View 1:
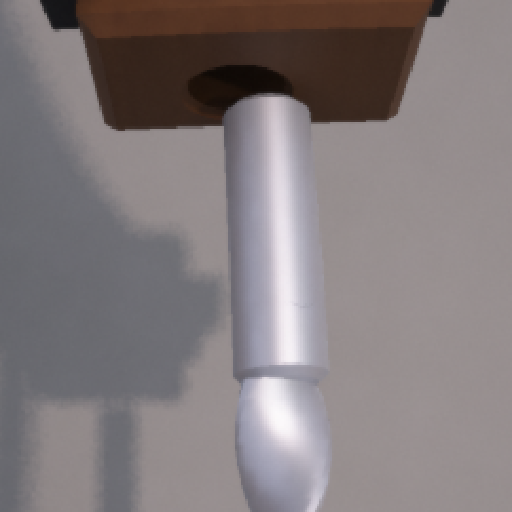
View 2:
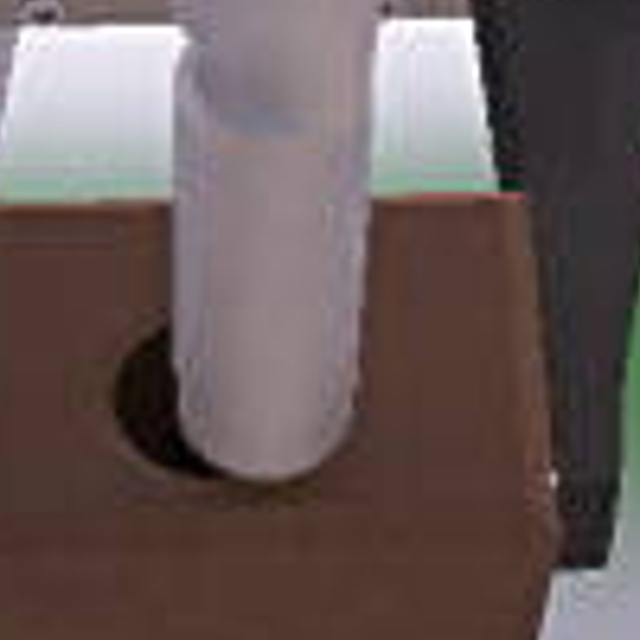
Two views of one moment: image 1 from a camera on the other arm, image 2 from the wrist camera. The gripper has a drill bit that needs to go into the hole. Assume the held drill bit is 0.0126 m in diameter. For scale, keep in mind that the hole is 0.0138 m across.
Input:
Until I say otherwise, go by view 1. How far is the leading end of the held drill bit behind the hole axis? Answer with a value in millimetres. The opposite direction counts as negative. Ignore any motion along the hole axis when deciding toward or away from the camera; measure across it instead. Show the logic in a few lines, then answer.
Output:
View 1: leading end at (266, 110), hole at (236, 93)
View 2: leading end at (264, 410), hole at (205, 388)
Let g be the gap along the axis, d the offset away from view 1's camera, and s the offset to the right in view 1
s ≈ 4.1 mm
In view 1 it looks 2.6 mm out along the axis: 0.87 g + 0.49 d - 0.01 s = 2.6
In view 2 it looks -1.6 mm out along the axis: 0.52 g - 0.85 d + 0.06 s = -1.6
Solving: g = 1.3 mm, d = 3.0 mm
So: +3.0

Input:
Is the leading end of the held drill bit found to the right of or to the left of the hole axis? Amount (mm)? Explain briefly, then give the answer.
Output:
Leading end at (266, 110), hole at (236, 93)
Gap along the axis ≈ 1.3 mm
Pushed straight in, it lands at (265, 102)
Its miss has a component of 28.4 px to the right
Scale that way ≈ 6.93 px/mm
Offset = 28.4 / 6.93 = 4.1 mm
So: Right, 4.1 mm

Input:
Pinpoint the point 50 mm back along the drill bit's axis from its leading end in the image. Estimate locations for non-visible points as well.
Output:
(284, 458)

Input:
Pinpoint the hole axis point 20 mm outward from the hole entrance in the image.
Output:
(243, 223)

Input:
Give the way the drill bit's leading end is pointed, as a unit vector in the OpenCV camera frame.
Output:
[0.01, -0.93, 0.38]

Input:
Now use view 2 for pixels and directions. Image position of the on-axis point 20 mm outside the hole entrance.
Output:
(205, 234)

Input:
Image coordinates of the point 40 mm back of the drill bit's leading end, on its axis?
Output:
(274, 74)

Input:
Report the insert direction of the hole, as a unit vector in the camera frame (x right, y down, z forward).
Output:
[0.12, 0.52, 0.85]

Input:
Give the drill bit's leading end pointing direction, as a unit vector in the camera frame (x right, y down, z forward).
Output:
[0.12, 0.52, 0.85]

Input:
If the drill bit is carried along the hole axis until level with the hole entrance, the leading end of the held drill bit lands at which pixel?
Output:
(264, 420)
